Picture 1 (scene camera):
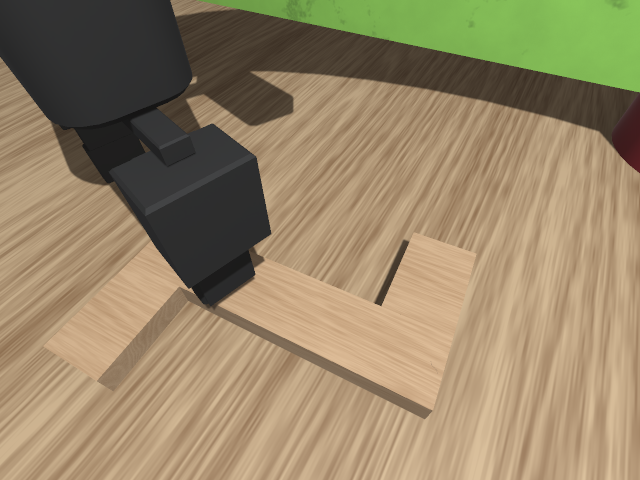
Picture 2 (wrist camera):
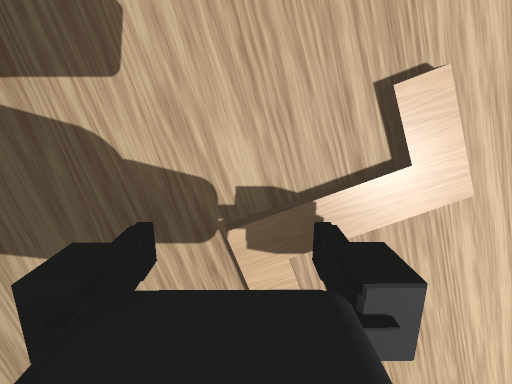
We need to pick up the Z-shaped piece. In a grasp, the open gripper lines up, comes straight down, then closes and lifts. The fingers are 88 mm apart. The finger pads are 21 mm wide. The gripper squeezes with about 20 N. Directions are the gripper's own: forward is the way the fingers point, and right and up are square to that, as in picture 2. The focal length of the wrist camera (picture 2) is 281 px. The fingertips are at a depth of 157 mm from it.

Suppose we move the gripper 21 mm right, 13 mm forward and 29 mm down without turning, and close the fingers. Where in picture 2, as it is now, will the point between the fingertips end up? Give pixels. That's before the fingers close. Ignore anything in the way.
(269, 274)

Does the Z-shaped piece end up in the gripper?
Yes

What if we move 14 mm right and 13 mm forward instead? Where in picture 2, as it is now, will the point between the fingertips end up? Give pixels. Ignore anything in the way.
(258, 232)

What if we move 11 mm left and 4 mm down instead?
(215, 247)
